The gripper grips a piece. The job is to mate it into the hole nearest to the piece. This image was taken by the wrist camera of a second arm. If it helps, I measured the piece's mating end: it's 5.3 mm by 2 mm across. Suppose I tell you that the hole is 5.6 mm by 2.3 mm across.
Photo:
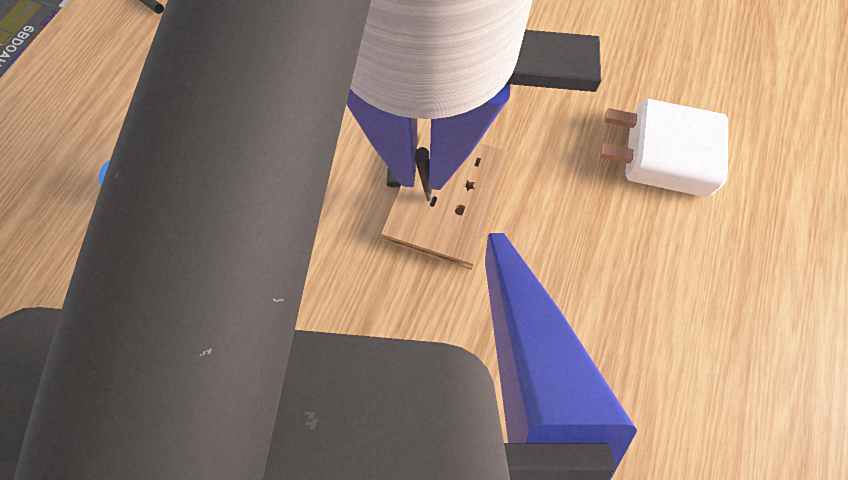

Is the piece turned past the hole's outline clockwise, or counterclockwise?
counterclockwise

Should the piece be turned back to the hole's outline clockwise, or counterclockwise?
clockwise

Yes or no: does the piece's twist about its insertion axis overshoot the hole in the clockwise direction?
No

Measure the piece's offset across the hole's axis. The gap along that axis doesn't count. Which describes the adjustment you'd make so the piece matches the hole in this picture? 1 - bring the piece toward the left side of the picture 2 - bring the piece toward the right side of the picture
2

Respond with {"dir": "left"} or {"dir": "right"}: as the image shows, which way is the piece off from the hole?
{"dir": "left"}

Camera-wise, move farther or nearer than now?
Nearer

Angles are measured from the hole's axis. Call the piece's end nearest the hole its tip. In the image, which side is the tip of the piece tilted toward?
Right

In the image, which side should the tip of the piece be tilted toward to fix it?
Left
